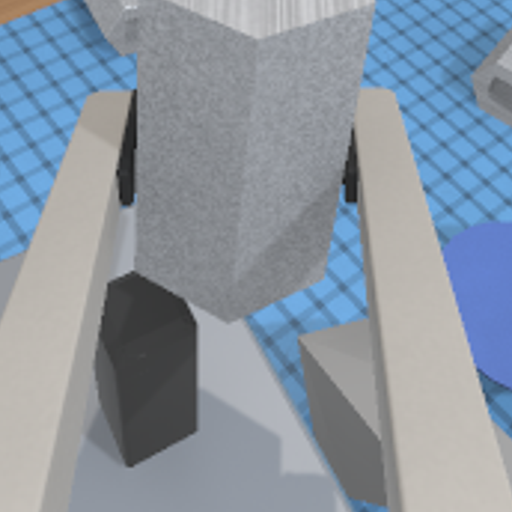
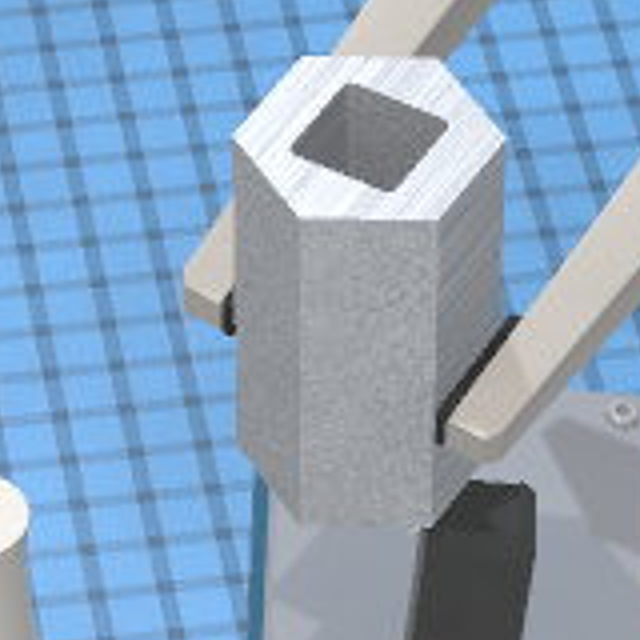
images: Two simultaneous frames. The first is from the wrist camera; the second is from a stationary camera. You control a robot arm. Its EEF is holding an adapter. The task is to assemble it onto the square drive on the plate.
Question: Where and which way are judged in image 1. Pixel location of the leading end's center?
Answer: [230, 232]
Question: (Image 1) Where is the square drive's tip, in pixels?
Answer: [140, 304]
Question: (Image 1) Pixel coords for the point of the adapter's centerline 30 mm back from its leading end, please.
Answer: [246, 72]
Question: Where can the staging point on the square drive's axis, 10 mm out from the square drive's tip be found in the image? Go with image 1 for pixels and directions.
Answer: [137, 266]
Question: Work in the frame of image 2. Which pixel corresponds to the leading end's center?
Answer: [366, 447]
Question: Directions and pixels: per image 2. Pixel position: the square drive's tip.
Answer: [482, 506]
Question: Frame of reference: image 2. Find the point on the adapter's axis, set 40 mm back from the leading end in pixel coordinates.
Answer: [368, 189]
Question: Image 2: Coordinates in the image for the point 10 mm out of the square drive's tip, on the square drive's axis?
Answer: [492, 440]
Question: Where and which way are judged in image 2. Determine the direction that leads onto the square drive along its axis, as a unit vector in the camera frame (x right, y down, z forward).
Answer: [-0.11, 0.71, 0.70]
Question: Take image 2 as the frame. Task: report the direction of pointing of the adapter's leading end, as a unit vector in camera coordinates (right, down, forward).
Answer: [-0.02, 0.66, 0.75]
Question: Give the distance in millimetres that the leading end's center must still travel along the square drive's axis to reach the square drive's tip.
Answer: 8 mm
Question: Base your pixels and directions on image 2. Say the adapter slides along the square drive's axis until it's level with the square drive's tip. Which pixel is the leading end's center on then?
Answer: [359, 496]
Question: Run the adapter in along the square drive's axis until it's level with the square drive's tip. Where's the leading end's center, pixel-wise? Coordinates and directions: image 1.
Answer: [229, 261]
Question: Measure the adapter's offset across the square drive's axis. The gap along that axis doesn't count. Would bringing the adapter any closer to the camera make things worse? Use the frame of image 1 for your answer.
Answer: No
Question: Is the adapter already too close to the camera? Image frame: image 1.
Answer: No
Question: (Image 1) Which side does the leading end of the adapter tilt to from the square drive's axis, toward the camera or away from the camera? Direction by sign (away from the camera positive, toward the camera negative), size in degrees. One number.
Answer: -6
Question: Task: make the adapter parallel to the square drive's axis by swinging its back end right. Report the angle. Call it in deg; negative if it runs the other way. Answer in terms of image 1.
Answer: -3
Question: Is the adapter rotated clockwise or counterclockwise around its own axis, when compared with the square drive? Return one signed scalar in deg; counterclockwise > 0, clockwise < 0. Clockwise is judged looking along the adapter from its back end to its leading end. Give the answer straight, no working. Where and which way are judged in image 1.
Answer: -29
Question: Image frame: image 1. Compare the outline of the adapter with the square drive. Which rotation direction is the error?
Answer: Clockwise
